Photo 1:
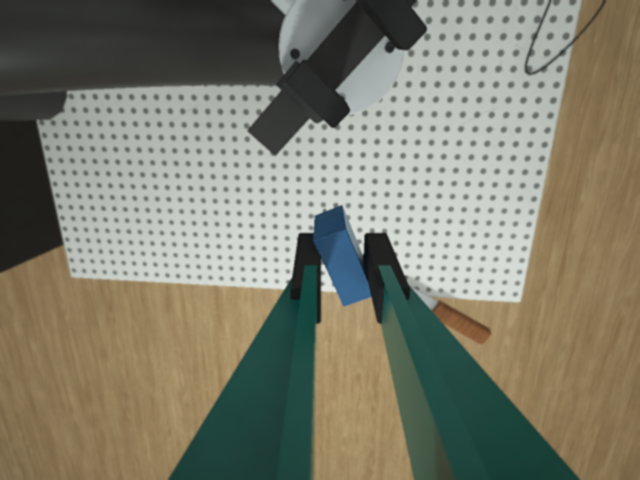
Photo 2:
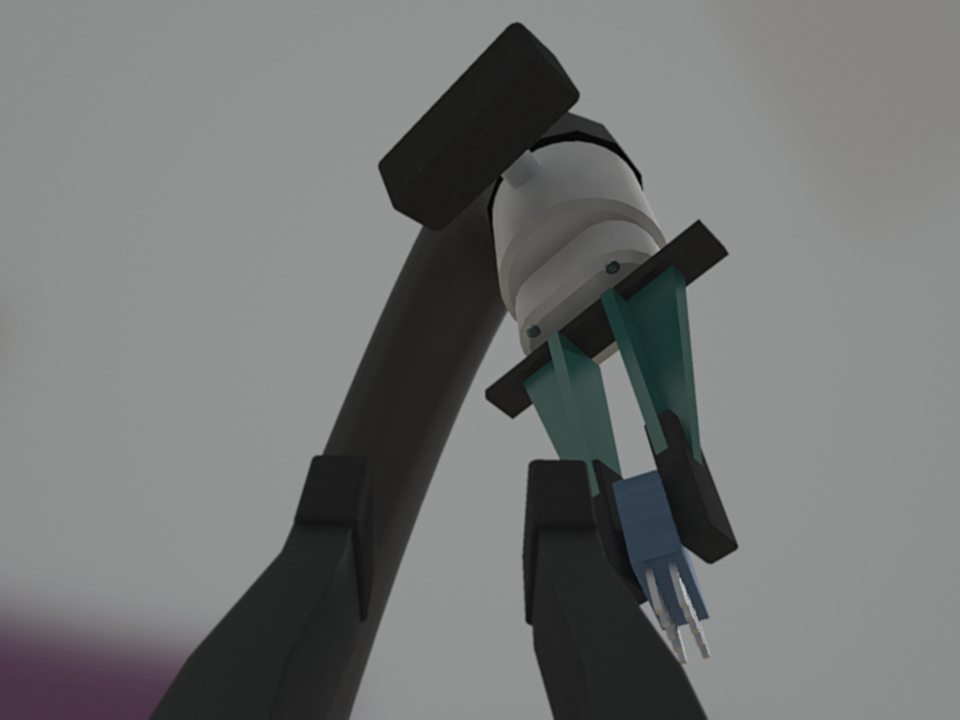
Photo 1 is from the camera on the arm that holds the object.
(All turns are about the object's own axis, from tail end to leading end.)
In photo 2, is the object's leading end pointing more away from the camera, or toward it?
toward
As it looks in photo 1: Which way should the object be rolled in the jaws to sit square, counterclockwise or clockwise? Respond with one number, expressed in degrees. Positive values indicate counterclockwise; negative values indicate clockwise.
-22
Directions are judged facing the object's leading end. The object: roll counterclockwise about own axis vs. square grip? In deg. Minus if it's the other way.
-22
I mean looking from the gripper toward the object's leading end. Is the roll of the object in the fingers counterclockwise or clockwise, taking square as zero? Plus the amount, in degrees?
counterclockwise, 22°
